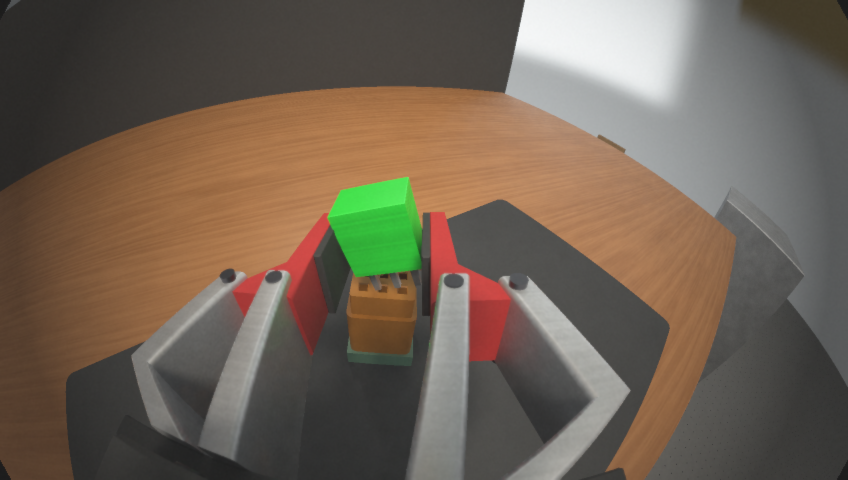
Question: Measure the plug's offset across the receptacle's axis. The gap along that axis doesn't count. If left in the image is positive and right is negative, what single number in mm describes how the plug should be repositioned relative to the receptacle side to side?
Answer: +6.1 mm
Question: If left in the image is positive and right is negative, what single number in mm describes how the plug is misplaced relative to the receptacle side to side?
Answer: -6.1 mm
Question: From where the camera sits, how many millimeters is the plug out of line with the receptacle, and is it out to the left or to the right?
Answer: 6.1 mm, to the right
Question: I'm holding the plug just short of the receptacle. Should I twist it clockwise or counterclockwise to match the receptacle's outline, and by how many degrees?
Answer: Counterclockwise, 3 degrees.
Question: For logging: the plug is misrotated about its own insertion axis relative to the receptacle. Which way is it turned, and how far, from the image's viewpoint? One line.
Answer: clockwise 3 degrees
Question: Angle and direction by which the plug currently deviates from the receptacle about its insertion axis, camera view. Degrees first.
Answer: 3° clockwise
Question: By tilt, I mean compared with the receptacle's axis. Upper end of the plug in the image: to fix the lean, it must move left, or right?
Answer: right
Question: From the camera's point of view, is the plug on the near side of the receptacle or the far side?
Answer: The near side.
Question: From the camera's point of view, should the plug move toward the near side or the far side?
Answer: Toward the far side.
